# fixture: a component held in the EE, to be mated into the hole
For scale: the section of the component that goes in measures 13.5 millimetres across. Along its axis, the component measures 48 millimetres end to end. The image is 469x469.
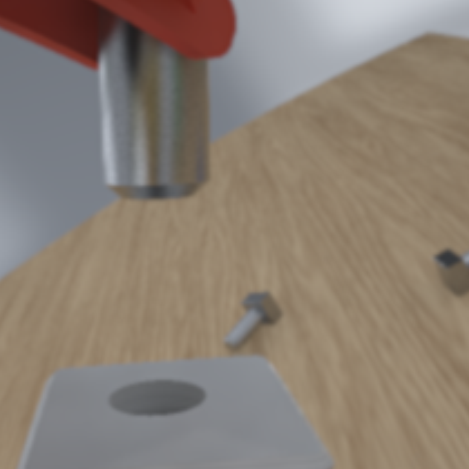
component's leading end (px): (157, 195)
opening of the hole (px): (157, 396)
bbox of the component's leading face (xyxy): [120, 191, 194, 199]
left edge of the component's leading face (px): (120, 197)
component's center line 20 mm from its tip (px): (153, 42)
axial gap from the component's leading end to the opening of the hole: 27.6 mm
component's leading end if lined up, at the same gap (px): (145, 196)
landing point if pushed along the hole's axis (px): (168, 395)
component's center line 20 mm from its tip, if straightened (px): (150, 43)
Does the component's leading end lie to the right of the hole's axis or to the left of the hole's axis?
right
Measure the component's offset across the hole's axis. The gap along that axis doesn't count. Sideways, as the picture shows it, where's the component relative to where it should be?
Too far right
